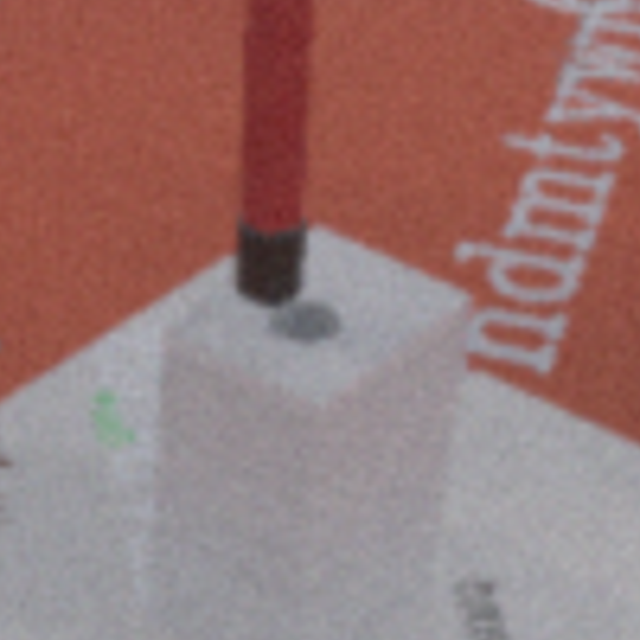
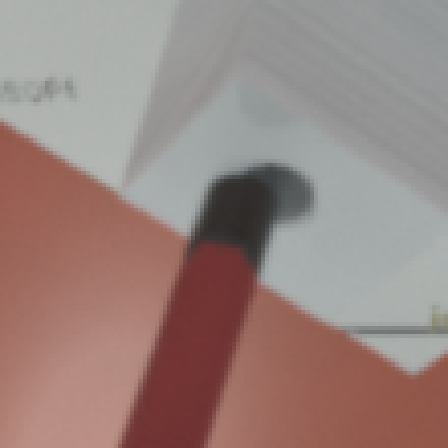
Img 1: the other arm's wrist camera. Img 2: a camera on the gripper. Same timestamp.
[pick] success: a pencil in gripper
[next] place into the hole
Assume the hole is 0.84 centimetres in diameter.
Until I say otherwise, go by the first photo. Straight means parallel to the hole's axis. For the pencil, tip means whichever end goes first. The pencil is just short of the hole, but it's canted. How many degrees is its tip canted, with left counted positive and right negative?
-2.1°

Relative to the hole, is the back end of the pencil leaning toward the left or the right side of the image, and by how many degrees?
Toward the left side, 2.1 degrees

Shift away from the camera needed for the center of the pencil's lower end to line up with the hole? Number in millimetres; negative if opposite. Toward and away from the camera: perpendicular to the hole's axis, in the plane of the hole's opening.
+2.3

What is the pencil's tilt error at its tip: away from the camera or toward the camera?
The tip is off by 2.4° away from the camera.

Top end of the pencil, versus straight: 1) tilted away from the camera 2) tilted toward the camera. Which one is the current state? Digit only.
2

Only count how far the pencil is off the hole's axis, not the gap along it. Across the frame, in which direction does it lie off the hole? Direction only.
left

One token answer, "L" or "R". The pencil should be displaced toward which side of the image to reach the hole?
R
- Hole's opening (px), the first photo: [305, 317]
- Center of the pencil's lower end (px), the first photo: [268, 292]
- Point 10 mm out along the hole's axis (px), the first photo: [312, 242]
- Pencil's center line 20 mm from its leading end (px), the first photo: [274, 141]
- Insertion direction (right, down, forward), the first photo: [0.04, 0.83, 0.55]
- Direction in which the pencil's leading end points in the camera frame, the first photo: [0.09, 0.81, 0.57]
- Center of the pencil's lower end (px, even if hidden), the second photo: [243, 196]
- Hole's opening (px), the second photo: [272, 198]
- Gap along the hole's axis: 4.5 mm
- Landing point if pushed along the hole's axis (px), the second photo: [251, 165]
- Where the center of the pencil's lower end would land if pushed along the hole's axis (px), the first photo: [266, 325]

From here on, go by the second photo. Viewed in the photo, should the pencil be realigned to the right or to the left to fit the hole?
Right

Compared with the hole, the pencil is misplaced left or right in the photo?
Left
